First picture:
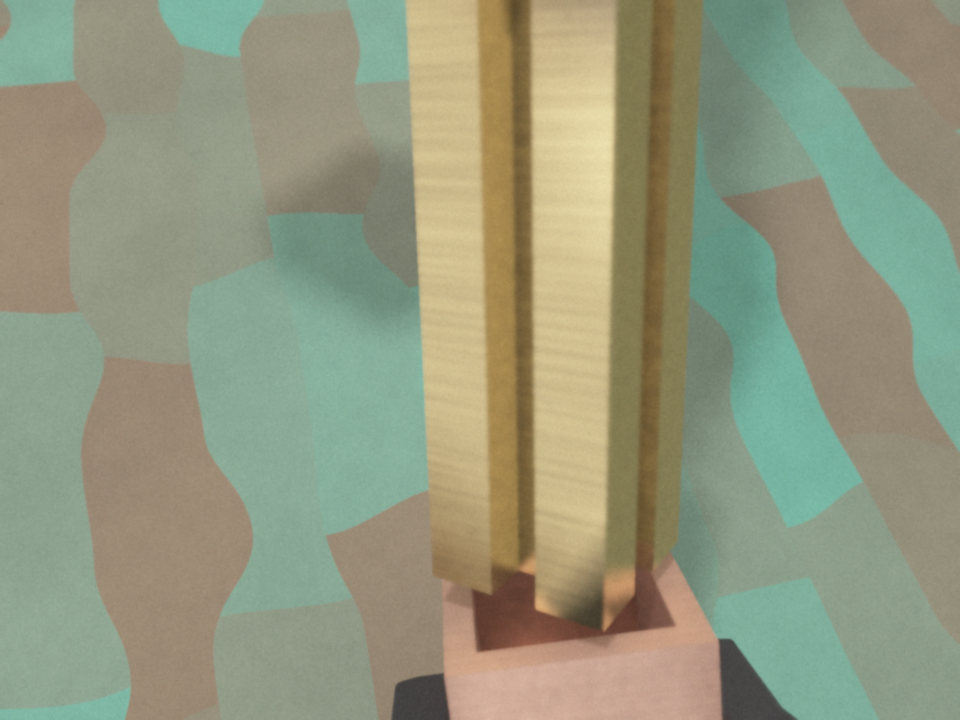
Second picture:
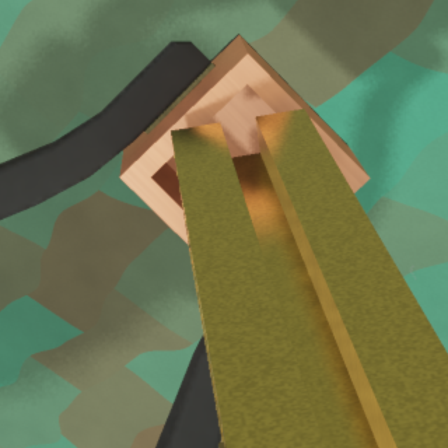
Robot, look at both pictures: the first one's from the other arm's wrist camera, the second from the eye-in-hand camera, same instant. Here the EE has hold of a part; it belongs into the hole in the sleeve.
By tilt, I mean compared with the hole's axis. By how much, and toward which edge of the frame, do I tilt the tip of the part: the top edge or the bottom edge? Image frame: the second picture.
4° toward the bottom edge
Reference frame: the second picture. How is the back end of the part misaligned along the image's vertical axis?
Tilted down
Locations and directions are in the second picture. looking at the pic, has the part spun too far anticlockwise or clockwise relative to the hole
clockwise
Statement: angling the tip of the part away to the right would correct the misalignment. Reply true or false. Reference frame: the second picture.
true
